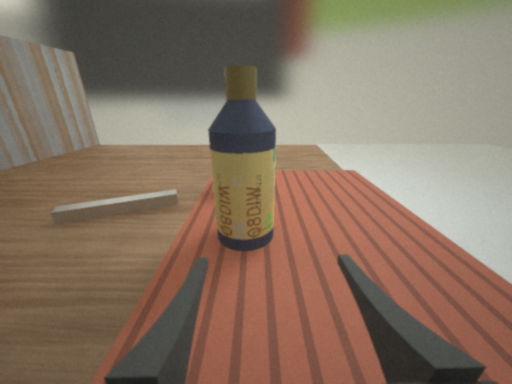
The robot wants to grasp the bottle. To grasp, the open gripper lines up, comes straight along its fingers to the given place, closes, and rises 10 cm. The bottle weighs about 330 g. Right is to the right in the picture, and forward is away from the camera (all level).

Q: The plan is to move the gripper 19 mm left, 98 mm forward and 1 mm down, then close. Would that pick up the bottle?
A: No.
